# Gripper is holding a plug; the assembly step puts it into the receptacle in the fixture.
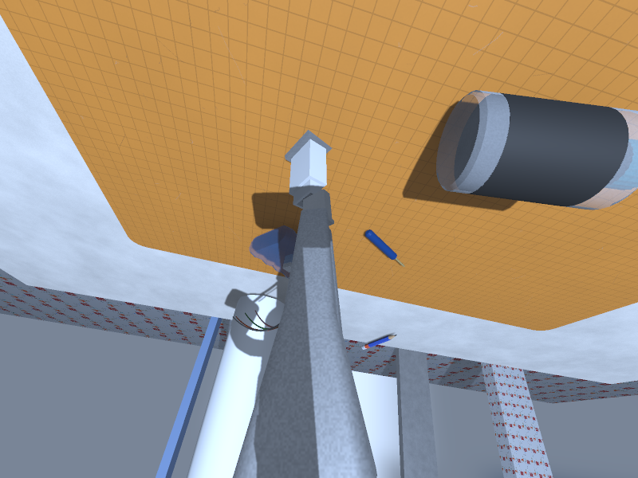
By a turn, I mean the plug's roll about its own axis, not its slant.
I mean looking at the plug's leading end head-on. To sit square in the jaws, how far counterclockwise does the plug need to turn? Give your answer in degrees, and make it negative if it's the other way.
29
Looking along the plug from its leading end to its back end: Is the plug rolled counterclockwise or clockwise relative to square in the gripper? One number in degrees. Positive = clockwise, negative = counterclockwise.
29
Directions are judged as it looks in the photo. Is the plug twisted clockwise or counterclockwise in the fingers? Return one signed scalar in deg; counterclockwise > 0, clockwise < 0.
29
